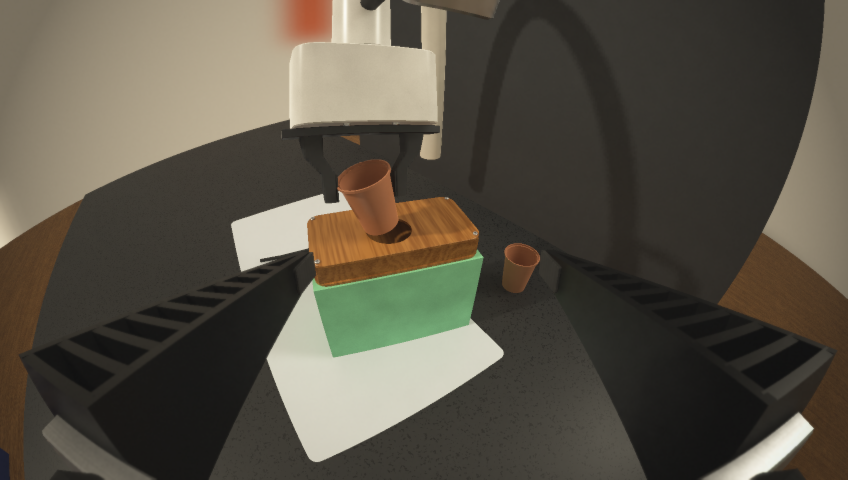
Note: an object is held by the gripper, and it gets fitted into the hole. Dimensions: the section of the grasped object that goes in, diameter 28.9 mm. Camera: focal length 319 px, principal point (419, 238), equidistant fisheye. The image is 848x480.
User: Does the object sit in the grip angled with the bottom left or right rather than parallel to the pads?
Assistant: right
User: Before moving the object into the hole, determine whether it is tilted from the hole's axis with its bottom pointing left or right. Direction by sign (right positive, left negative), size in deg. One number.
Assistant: +15
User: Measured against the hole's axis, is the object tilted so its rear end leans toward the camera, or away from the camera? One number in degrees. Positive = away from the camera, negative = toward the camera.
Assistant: -5
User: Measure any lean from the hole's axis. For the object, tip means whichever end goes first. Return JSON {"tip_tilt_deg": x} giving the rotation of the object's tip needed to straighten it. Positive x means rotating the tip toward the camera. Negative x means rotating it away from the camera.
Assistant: {"tip_tilt_deg": 5}
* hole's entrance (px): (389, 230)
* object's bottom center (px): (380, 222)
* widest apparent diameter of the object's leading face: 36 px
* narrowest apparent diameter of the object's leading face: 22 px
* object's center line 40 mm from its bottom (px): (365, 181)
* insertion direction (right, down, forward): [-0.03, 0.81, 0.59]
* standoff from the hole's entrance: 0.7 cm
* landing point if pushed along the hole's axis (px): (381, 230)
